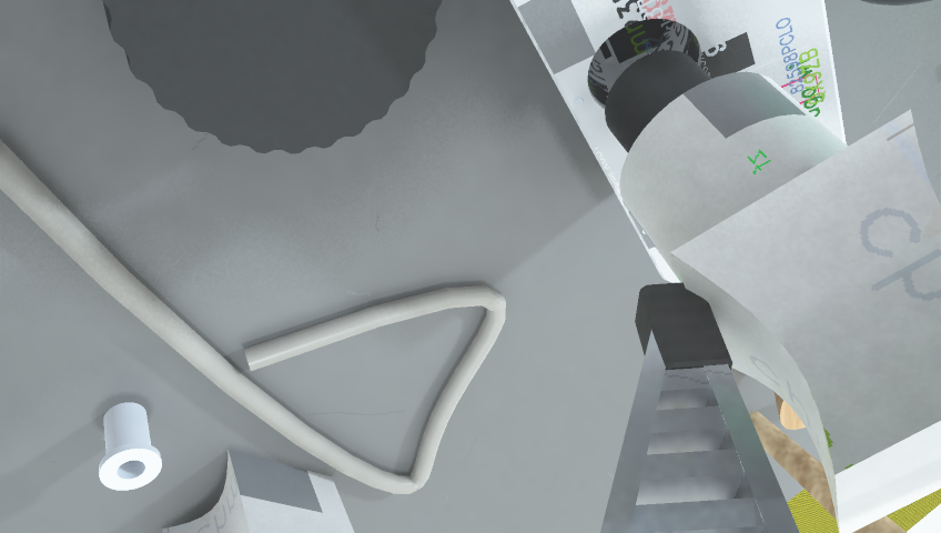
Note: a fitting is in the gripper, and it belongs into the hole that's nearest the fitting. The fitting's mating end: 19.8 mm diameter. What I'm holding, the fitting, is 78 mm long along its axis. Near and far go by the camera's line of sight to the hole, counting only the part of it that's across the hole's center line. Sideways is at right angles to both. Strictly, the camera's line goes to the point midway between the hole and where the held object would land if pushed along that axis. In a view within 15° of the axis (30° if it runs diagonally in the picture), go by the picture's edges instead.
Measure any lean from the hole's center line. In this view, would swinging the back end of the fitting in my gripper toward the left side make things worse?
No

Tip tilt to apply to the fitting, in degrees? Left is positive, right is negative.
-15°

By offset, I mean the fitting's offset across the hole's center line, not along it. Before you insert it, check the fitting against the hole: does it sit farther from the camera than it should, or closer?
Farther

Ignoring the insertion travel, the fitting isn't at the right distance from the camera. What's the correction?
Bring it closer to the camera.
